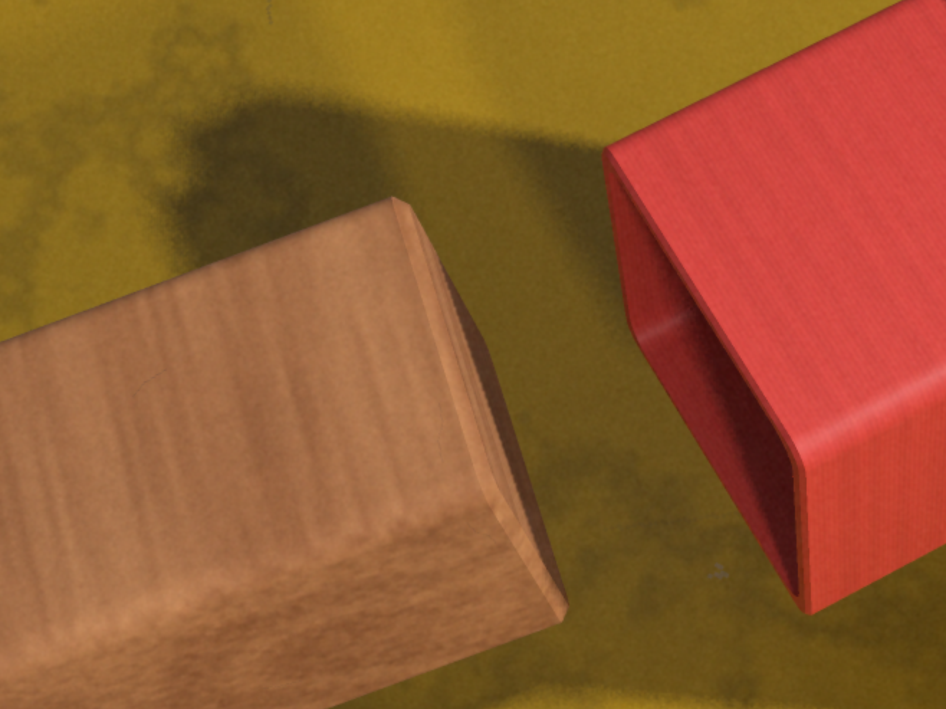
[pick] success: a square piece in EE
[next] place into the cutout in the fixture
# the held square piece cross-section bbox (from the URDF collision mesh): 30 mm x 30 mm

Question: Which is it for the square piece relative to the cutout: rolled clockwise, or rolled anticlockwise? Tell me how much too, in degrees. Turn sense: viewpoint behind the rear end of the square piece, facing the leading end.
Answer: anticlockwise, 3°
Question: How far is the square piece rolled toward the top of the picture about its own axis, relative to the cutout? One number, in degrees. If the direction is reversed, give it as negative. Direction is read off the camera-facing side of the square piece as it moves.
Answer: 3
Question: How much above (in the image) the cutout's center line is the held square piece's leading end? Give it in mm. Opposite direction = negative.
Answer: 6.7
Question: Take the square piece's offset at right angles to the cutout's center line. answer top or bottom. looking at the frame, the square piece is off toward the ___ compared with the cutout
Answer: top
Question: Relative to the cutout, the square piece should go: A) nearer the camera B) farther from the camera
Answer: A
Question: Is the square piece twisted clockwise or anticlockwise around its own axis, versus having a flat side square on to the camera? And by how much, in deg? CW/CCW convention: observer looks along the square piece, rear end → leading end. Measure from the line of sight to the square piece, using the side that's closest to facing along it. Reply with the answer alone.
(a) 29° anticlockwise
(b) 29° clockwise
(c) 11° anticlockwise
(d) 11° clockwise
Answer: a
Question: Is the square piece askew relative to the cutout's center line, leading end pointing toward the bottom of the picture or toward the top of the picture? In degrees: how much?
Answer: down, 7°
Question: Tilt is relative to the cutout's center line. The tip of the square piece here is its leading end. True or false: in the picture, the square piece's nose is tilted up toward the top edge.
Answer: False
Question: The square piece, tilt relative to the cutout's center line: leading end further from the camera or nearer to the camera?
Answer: nearer
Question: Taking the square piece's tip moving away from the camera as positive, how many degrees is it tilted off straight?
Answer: -11°
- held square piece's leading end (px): (490, 409)
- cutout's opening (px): (705, 389)
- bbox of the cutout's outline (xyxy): [606, 159, 799, 606]
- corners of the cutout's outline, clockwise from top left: (606, 159), (792, 456), (799, 606), (632, 333)
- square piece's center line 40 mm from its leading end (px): (50, 572)
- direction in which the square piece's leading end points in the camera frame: [0.94, -0.35, -0.03]
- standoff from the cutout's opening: 15.7 mm
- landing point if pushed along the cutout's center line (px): (653, 326)
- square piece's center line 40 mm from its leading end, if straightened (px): (59, 628)
